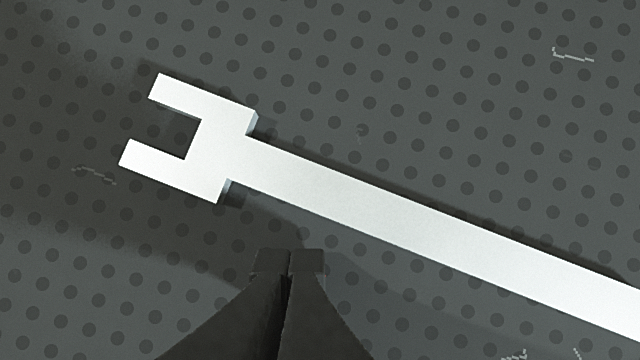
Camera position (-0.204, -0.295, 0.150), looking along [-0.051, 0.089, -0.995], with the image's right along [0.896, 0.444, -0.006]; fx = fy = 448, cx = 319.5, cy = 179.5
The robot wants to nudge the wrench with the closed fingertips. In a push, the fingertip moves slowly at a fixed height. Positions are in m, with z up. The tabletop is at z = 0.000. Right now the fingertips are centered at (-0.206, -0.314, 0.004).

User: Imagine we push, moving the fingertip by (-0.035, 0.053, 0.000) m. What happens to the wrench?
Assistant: It slides, and turns clockwise by about 25° (seen from above).
